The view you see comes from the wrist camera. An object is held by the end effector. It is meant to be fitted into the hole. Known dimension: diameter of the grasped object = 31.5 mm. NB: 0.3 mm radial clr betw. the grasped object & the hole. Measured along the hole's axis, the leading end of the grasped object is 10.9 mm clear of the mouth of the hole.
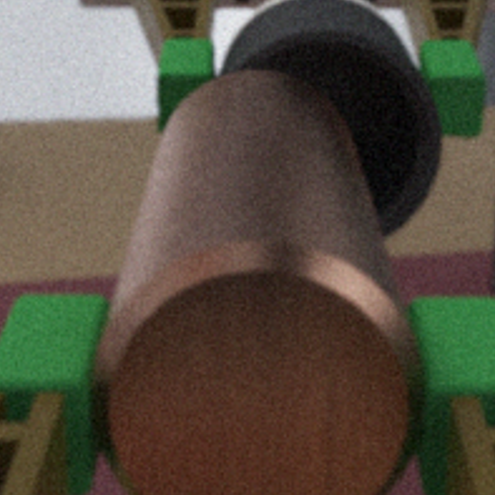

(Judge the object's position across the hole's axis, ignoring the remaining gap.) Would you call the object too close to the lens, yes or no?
Yes

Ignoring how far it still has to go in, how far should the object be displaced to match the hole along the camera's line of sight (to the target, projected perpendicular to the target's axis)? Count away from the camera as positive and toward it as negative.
+0.8 mm

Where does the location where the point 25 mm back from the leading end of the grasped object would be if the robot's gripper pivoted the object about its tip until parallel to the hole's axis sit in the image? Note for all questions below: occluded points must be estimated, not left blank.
(254, 217)

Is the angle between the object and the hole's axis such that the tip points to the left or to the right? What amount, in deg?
1 degree left

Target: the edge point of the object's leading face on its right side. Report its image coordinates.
(342, 159)

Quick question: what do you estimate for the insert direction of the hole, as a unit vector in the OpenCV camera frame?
[0.01, -0.24, 0.97]

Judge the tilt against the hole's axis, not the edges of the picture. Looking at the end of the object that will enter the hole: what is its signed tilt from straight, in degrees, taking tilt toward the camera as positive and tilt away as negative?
-2°

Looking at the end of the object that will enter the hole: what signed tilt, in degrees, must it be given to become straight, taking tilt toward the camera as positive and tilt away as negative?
2°

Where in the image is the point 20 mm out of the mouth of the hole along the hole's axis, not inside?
(330, 182)

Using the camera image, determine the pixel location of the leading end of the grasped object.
(256, 164)

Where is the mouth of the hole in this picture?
(324, 145)

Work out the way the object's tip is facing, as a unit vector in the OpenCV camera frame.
[0.00, -0.21, 0.98]

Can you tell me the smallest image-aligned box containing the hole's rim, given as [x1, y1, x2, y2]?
[230, 53, 419, 234]

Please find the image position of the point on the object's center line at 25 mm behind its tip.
(257, 211)

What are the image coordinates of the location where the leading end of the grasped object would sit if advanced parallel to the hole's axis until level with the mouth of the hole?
(257, 144)
